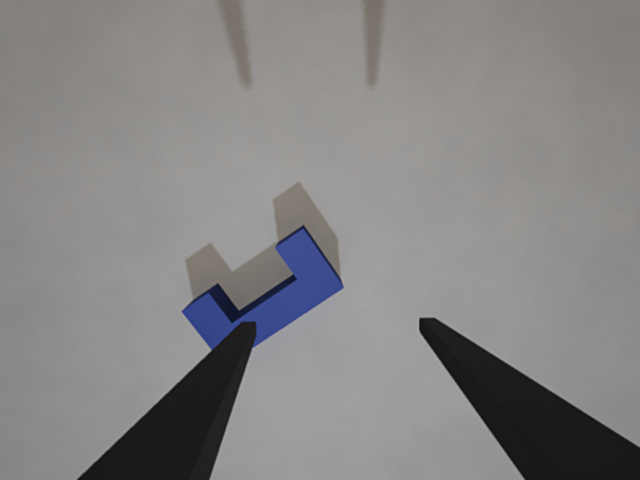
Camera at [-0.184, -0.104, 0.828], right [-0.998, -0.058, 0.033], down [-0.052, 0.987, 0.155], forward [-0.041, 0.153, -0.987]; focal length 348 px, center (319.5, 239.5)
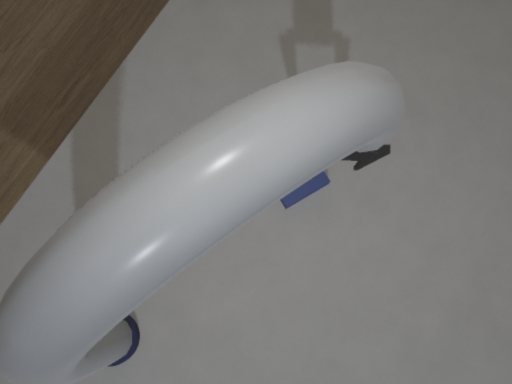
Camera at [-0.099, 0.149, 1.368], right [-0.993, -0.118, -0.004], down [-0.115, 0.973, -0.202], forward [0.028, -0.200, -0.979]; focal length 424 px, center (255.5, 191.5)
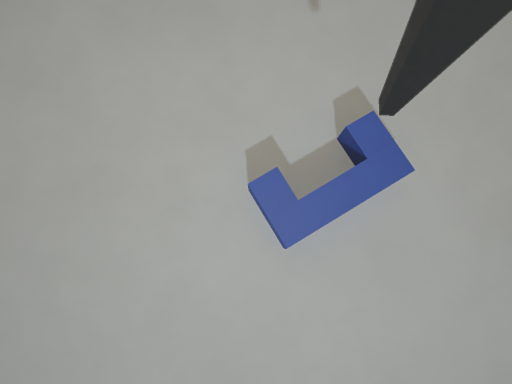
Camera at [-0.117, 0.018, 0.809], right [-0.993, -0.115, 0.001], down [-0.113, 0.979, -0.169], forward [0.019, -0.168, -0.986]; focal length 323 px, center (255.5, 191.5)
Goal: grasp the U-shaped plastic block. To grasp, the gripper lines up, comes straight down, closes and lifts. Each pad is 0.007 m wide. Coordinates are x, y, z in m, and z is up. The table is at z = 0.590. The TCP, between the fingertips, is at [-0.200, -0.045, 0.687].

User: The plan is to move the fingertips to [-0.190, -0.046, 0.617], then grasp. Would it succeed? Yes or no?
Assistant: No

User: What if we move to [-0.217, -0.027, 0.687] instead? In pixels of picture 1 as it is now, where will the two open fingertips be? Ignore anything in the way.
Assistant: [292, 369] and [451, 364]

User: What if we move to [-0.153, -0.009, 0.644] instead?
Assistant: [181, 354] and [306, 351]

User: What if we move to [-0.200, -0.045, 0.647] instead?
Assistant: [267, 298] and [396, 295]

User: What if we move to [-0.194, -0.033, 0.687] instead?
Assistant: [240, 353] and [401, 349]

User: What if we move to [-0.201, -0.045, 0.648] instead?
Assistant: [267, 298] and [397, 295]

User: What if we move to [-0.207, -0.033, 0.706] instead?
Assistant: [265, 380] and [448, 374]

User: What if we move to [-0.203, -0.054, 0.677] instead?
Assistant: [266, 301] and [421, 297]

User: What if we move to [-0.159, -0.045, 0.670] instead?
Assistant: [172, 309] and [321, 306]
